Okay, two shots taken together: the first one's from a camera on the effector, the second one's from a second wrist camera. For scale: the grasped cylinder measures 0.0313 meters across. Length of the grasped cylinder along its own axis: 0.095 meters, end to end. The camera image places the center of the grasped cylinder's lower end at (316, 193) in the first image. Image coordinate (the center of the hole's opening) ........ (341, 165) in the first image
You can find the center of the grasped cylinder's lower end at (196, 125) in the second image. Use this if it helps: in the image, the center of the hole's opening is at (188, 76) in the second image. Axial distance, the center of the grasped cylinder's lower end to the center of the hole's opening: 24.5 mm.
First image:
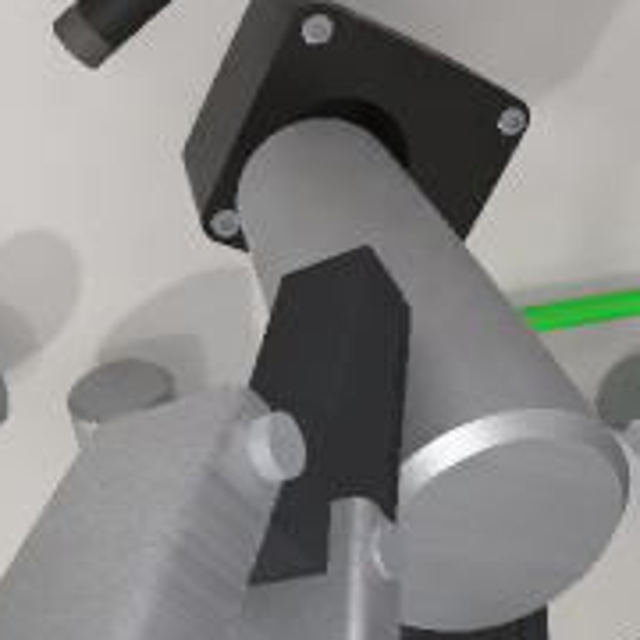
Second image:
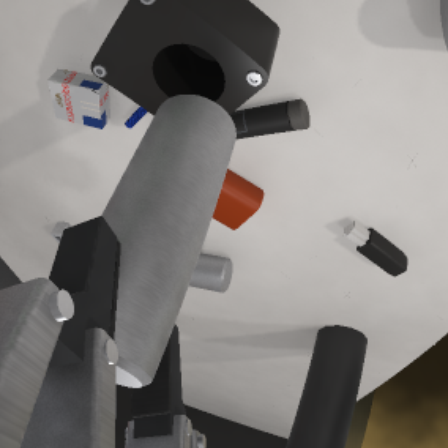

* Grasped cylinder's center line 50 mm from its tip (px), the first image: (386, 322)
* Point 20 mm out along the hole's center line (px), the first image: (366, 197)
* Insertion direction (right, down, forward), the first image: [-0.27, -0.52, 0.81]
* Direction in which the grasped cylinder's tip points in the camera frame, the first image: [-0.24, -0.54, 0.81]
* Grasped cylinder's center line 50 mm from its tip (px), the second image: (153, 227)
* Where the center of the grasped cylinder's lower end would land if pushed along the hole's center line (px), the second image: (212, 91)
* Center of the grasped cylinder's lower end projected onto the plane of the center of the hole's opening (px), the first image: (291, 154)
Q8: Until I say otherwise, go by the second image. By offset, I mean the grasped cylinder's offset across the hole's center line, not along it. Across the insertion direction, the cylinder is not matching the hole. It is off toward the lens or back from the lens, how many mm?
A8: Back from the lens, 1.3 mm.
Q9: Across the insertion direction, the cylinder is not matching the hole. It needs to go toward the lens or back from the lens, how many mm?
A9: Toward the lens, 1.3 mm.
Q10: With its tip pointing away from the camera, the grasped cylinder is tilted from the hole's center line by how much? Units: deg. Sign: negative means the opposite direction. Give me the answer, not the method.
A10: +1.3
